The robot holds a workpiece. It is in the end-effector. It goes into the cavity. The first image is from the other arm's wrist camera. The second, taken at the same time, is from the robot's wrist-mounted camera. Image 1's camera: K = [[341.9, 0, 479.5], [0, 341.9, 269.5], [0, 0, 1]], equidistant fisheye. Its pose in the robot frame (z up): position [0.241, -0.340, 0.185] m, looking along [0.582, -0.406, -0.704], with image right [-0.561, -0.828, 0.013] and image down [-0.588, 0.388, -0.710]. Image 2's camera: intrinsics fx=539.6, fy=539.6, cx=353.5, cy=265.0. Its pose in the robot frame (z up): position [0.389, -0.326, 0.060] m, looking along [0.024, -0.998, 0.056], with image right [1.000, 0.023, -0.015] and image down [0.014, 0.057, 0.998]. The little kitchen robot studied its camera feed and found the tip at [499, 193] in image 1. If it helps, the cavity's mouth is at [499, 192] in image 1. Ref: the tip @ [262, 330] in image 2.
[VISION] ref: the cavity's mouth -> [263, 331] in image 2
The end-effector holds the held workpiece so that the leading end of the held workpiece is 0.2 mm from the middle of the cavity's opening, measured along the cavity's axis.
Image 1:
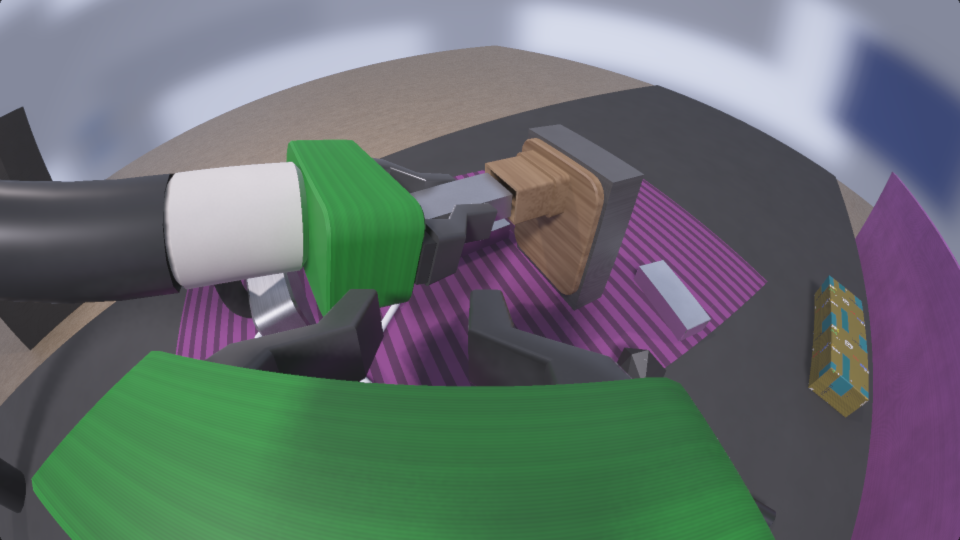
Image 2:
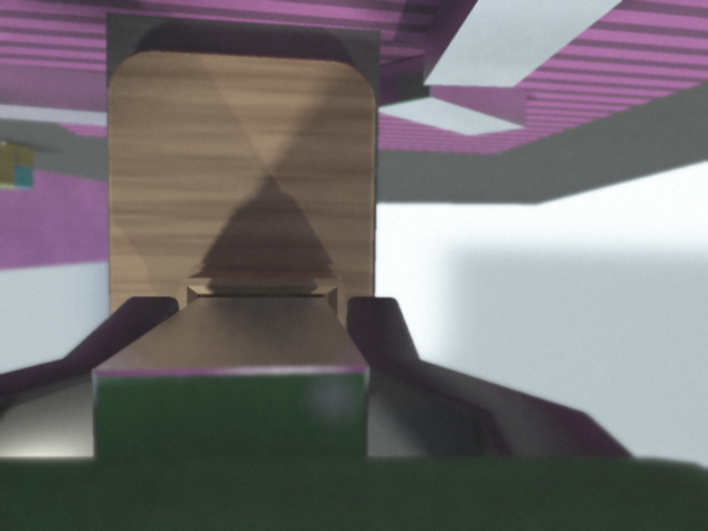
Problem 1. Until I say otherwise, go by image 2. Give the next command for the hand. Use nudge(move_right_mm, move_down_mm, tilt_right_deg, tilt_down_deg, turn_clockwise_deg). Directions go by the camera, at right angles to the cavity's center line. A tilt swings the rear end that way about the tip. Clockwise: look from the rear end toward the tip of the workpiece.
nudge(0.2, 0.3, 0, 0, 0)
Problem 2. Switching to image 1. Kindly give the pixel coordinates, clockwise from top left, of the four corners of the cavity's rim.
[487, 169], [514, 192], [512, 217], [487, 193]
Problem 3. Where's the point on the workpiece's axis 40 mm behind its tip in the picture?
[434, 212]
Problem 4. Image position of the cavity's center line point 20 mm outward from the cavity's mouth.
[468, 201]
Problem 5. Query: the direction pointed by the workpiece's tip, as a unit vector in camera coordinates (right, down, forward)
[0.88, -0.33, 0.34]
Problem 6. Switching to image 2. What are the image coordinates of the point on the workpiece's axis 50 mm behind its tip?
[245, 396]
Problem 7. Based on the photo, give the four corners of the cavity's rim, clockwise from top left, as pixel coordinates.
[196, 294], [329, 294], [328, 366], [196, 369]
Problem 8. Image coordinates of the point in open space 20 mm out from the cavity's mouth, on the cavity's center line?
[259, 350]
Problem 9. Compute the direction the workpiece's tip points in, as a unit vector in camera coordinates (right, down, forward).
[-0.13, -0.05, 0.99]
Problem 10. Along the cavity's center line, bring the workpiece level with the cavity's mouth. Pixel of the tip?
[262, 330]
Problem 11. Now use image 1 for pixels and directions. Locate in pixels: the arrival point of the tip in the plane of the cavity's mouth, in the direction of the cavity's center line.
[499, 193]
